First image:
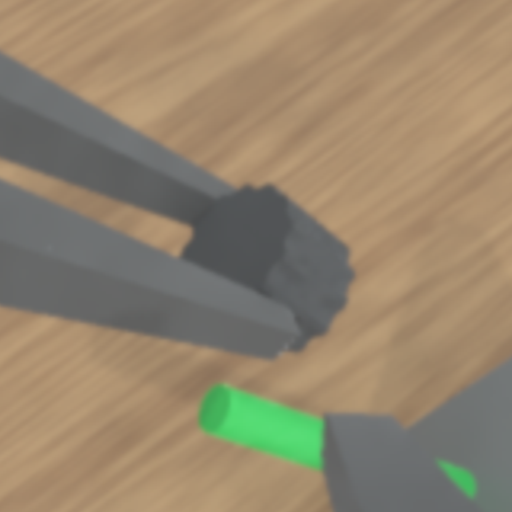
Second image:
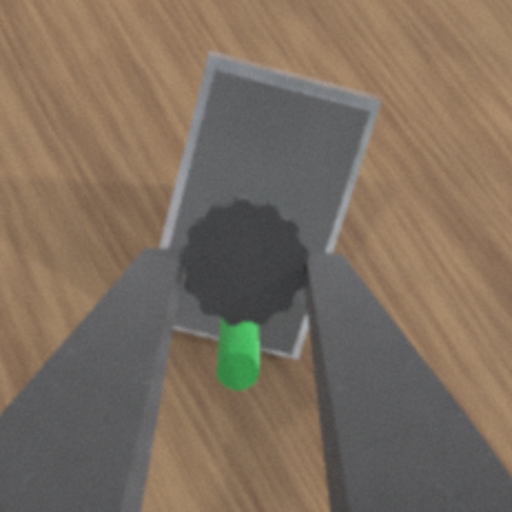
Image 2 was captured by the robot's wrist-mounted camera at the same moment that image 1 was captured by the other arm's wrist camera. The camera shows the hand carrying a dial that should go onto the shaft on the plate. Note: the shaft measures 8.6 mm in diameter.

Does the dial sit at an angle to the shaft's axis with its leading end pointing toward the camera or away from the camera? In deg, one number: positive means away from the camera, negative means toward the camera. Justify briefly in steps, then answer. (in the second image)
If it were straight, the dial would be seen about 20° from end-on
It's seen about 6° from end-on
Its rear end leans 20 - 6 = 14° toward the camera, so its leading end points away from the camera
Answer: 14
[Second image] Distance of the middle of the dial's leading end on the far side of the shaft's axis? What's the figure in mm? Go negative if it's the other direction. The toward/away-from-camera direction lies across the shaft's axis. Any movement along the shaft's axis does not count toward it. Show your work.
The second image: leading end at x=243, y=253, shaft at x=237, y=371
The first image: leading end at x=296, y=294, shaft at x=214, y=408
Let g be the gap along the axis, d the offset away from the second image's camera, and s the offset to the right in the second image
s ≈ 0.4 mm
In the second image it looks -22.0 mm out along the axis: 0.46 g + 0.89 d = -22.0
In the first image it looks -6.4 mm out along the axis: 0.83 g + 0.33 d - 0.45 s = -6.4
Solving: g = 2.9 mm, d = -26.2 mm
Answer: -26.2
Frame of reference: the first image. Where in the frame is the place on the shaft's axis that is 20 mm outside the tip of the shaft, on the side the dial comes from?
x=116, y=375
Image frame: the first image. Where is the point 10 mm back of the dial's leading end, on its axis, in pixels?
x=257, y=264
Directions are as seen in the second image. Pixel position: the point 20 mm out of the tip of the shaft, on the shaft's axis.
x=235, y=423
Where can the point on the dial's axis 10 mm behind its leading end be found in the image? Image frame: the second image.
x=244, y=259
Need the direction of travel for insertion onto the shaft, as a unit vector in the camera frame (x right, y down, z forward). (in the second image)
[0.02, -0.35, 0.94]
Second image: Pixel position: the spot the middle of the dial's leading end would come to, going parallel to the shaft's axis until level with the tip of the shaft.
x=243, y=247
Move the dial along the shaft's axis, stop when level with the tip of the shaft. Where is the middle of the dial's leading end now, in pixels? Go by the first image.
x=311, y=300
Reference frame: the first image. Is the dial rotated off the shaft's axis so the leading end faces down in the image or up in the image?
Down
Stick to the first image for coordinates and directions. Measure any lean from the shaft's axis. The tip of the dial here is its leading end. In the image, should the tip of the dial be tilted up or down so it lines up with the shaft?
up
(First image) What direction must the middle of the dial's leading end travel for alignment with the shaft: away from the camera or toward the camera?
Away
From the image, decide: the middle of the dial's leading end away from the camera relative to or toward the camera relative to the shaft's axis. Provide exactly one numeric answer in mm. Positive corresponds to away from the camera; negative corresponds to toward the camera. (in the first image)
-15.0
